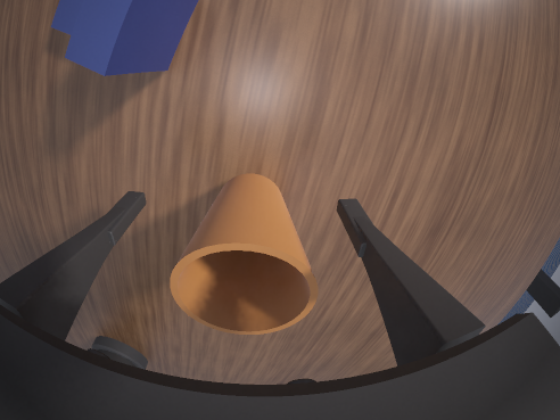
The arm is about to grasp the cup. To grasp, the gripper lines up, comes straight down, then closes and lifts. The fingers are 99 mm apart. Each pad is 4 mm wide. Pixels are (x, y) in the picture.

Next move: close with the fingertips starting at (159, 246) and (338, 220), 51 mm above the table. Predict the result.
It's held firmly, and lifts cleanly.
